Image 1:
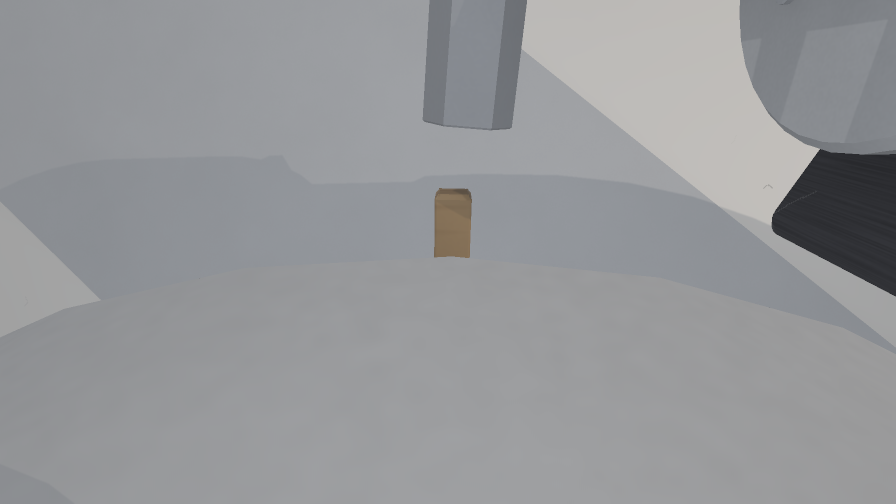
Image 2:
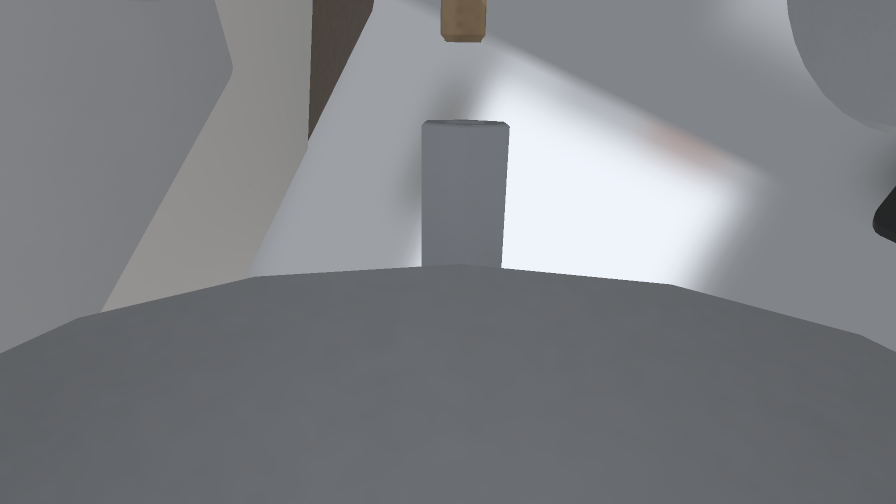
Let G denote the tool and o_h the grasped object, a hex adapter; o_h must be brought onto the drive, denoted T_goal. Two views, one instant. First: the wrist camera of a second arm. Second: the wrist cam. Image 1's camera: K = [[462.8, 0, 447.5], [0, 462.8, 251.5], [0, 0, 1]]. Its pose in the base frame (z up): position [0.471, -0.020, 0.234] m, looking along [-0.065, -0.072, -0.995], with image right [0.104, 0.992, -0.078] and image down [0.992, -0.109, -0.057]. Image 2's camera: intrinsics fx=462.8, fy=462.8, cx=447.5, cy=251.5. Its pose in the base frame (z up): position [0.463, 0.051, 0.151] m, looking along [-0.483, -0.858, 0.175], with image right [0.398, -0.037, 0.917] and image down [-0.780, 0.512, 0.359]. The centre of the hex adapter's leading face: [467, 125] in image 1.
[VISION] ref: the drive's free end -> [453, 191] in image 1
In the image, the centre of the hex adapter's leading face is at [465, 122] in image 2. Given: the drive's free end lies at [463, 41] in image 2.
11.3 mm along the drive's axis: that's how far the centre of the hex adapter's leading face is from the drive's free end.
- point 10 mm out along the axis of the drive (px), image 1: [454, 132]
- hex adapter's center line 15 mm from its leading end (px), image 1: [475, 25]
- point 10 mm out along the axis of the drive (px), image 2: [461, 112]
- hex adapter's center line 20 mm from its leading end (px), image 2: [461, 246]
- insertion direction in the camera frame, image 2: [0.01, -0.92, -0.38]
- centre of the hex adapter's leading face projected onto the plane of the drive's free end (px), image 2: [467, 41]
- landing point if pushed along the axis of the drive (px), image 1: [464, 192]
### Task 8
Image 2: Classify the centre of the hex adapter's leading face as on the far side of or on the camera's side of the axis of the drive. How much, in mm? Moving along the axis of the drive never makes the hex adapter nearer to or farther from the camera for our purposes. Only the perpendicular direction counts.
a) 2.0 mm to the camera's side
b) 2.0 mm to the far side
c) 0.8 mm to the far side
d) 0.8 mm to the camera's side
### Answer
a
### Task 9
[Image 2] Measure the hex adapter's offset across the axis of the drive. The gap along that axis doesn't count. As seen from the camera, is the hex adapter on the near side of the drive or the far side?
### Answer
near
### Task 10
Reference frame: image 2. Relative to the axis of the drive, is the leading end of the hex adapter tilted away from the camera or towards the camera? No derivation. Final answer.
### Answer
away
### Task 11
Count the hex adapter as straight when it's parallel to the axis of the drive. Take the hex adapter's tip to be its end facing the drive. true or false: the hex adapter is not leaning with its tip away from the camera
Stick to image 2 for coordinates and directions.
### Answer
false
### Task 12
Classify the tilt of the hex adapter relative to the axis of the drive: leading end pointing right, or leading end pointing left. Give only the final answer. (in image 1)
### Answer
left
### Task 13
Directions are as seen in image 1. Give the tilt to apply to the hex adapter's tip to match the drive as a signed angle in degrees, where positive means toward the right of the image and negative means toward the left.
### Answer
+3°
